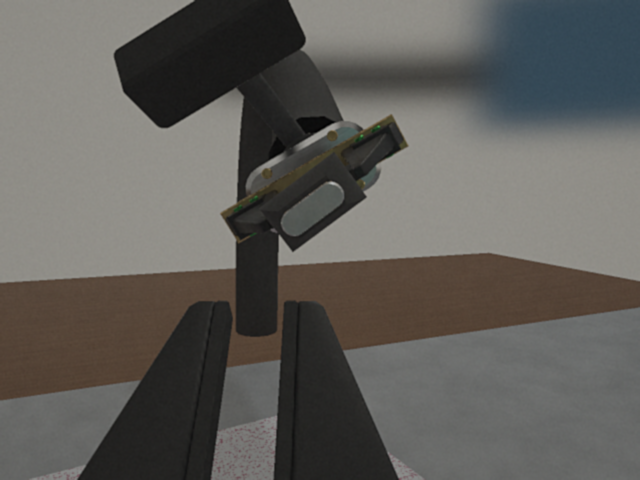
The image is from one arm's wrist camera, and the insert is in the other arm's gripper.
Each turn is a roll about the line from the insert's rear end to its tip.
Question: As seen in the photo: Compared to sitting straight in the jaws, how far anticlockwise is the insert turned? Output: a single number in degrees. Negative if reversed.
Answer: 7
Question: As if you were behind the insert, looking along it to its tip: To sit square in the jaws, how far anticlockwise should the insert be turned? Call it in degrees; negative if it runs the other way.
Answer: 7
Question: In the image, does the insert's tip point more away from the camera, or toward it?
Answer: toward
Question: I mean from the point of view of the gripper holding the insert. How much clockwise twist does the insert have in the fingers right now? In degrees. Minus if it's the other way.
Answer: 7
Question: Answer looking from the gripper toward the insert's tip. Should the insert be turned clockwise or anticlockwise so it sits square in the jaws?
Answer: anticlockwise
